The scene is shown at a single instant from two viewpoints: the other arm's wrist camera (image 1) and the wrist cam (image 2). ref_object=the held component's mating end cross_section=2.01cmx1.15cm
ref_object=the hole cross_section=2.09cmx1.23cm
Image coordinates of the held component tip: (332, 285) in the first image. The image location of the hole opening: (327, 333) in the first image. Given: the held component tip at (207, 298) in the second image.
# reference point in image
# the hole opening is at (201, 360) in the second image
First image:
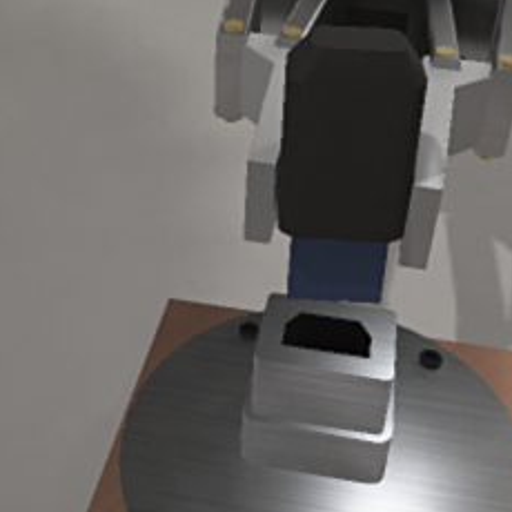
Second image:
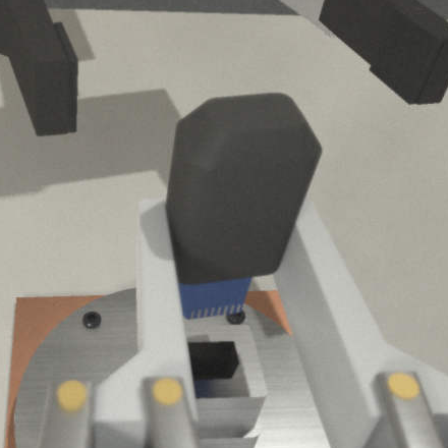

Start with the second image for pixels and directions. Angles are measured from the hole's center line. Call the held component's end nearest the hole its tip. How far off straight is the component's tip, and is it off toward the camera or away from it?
2°, away from the camera
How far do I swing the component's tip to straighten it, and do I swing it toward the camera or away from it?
2°, toward the camera
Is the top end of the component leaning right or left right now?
Right
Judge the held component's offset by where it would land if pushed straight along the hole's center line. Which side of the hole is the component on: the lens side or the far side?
the far side
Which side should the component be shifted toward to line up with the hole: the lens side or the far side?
the lens side
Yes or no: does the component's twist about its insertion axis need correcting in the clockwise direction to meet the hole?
Yes
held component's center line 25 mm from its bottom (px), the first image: (342, 189)
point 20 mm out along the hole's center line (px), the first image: (335, 268)
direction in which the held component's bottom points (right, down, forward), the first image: [-0.03, 0.87, 0.49]
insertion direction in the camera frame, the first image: [-0.04, 0.84, 0.54]
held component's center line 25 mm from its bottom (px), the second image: (224, 233)
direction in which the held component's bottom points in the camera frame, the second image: [-0.02, 0.68, 0.73]
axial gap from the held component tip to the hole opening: 19.9 mm
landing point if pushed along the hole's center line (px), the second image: (198, 343)
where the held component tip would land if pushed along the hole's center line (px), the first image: (325, 350)
